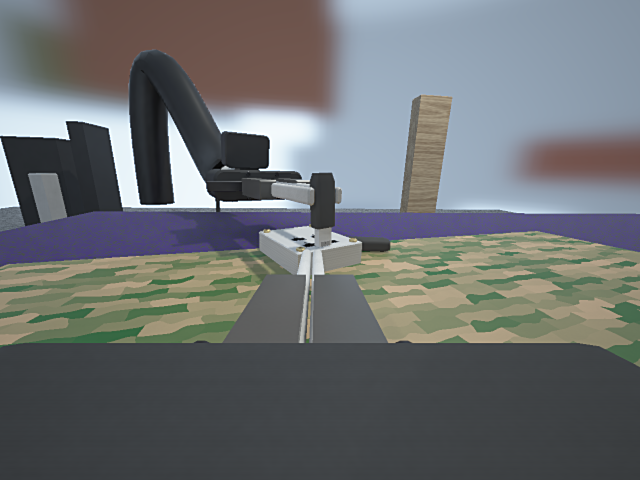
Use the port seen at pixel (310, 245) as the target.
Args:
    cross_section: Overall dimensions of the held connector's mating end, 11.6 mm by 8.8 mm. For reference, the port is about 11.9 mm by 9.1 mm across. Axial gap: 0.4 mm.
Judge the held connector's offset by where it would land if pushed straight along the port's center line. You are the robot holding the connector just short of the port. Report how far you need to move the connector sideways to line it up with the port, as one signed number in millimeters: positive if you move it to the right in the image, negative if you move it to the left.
-9.8 mm
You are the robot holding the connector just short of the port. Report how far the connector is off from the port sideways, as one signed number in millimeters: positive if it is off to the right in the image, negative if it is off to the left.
+9.8 mm
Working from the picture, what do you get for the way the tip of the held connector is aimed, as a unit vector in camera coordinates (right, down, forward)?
[0.02, 0.96, 0.27]
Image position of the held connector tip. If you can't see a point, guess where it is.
(323, 245)
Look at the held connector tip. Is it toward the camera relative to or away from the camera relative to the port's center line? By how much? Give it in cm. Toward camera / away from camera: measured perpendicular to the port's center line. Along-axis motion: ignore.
Hard to tell from this view: somewhere between 0.90 cm toward and 0.30 cm away. A closer look or another angle would help.
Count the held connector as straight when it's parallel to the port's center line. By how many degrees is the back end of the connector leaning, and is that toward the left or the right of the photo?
3°, toward the left.
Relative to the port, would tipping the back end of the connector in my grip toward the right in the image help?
Yes
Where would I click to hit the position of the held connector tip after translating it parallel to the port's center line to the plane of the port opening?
(323, 245)
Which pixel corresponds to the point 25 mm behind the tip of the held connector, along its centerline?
(322, 214)
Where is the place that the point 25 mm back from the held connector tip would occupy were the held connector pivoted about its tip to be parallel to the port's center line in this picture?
(324, 213)
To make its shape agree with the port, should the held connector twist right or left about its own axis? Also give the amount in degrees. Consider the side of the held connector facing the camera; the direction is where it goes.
Hard to tell from this view: probably between 6 deg left and 26 deg right. A closer look or another angle would help.
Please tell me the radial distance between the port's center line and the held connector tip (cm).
0.98
